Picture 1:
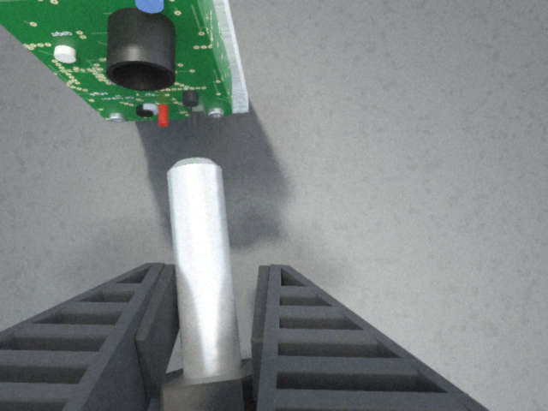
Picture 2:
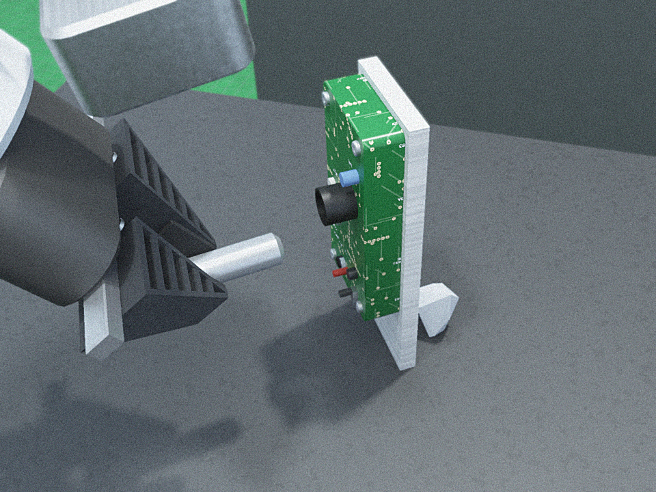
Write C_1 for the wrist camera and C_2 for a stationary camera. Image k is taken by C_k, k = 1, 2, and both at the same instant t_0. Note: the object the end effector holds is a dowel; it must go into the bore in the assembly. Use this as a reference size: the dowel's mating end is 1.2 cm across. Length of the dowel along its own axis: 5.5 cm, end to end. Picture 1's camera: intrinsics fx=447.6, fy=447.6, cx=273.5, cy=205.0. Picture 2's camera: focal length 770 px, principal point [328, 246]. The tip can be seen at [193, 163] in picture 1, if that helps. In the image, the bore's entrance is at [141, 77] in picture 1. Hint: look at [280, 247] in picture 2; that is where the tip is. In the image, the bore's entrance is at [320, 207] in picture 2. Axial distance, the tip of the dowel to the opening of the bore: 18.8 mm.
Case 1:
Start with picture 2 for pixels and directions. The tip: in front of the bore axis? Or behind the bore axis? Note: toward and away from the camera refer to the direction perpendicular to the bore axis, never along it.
in front
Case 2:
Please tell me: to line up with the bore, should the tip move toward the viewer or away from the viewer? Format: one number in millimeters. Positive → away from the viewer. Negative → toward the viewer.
4
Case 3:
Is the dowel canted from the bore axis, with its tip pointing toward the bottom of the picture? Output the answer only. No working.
no
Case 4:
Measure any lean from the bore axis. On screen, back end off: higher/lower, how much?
Lower, 3.2°
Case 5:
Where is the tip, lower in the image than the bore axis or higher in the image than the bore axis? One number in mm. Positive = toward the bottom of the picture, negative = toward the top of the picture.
11
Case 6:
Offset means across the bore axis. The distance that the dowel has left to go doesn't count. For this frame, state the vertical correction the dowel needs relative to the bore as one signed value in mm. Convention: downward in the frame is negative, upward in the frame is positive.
+11 mm
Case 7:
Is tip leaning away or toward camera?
away
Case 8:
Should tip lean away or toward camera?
toward
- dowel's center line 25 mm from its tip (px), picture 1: [204, 275]
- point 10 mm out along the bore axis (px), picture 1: [140, 120]
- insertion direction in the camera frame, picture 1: [-0.04, -0.98, 0.18]
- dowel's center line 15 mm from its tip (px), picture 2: [241, 259]
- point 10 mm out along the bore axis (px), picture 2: [294, 213]
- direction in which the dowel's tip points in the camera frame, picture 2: [0.92, -0.29, 0.26]
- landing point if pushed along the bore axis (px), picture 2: [330, 234]
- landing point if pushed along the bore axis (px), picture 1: [193, 84]
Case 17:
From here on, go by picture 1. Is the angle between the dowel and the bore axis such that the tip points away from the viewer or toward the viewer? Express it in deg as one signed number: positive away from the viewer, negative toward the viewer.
1.2
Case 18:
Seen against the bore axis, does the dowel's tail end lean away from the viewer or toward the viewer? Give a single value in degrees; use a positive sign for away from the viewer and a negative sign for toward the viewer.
-1.2
